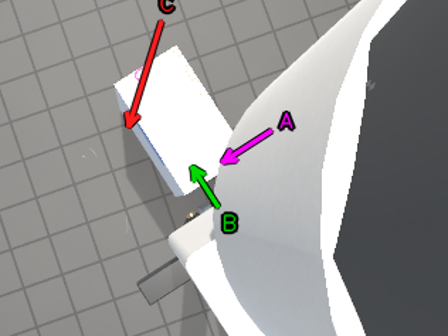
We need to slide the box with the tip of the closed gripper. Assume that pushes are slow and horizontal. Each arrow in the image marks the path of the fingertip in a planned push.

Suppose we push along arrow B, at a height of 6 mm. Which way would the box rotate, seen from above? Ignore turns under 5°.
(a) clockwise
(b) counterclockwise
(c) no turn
c
